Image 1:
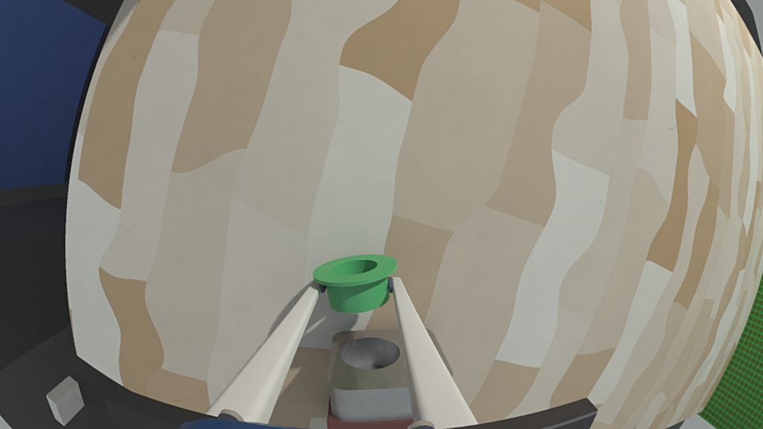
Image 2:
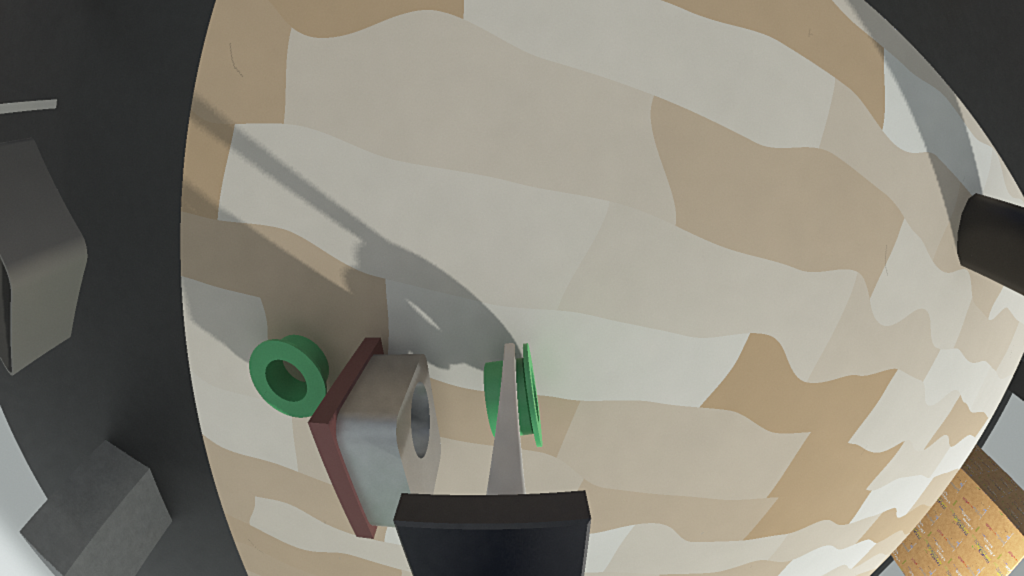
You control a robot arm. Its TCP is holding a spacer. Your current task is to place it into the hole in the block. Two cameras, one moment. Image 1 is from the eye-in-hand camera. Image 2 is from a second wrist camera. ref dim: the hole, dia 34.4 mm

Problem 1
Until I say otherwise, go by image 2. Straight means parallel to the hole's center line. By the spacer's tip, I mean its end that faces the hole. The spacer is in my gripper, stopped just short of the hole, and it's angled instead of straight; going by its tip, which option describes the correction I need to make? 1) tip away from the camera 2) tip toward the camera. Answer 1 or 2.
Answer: 2
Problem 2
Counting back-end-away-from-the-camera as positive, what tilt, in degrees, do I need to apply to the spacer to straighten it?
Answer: 4 degrees
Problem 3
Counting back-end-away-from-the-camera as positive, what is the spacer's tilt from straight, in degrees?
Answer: -4 degrees
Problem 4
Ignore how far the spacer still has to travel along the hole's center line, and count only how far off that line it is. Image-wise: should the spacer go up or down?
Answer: Down
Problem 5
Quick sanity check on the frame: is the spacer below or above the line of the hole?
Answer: Above
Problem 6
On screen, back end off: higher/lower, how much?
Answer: Higher, 5°
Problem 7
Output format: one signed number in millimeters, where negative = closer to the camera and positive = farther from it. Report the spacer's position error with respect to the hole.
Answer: 2.8
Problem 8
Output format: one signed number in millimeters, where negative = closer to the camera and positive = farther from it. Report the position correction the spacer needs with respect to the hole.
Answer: -2.8
